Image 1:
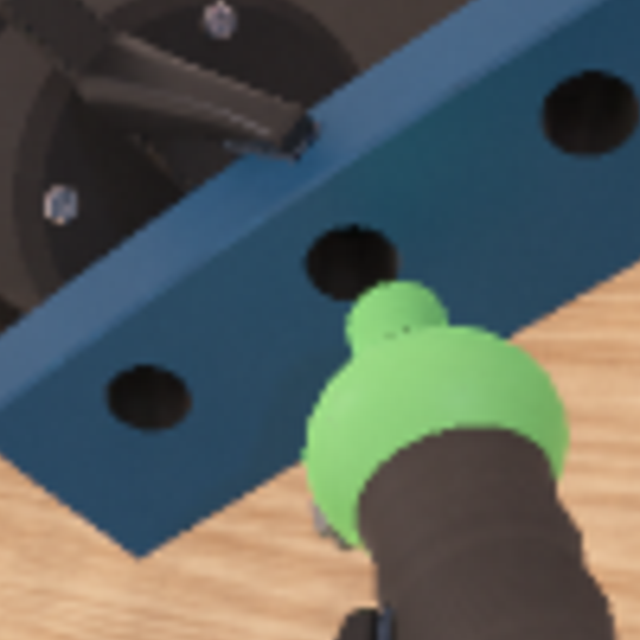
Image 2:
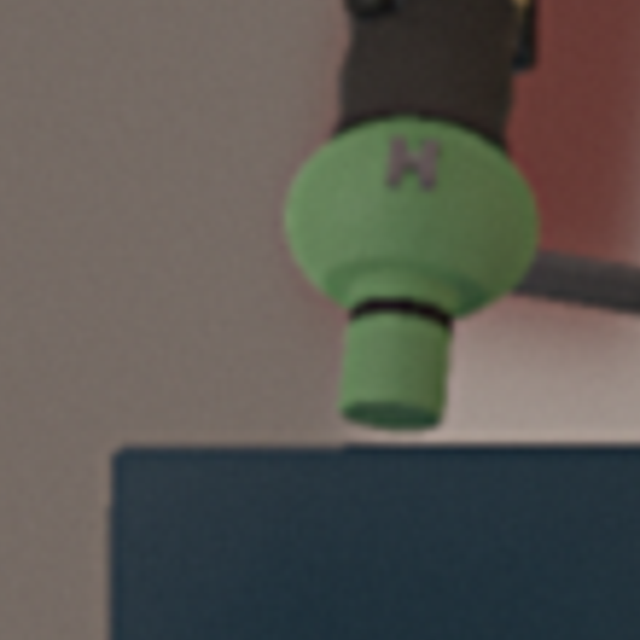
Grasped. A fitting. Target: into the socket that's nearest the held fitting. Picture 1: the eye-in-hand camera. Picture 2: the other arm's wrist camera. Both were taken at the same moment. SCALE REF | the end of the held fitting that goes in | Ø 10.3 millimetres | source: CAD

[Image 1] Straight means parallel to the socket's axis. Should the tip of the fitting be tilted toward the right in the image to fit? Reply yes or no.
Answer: yes

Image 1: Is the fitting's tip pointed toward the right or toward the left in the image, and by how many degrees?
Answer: Toward the left, 10°

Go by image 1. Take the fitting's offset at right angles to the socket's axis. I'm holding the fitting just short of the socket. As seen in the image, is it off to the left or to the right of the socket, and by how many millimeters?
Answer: To the right, 4 mm
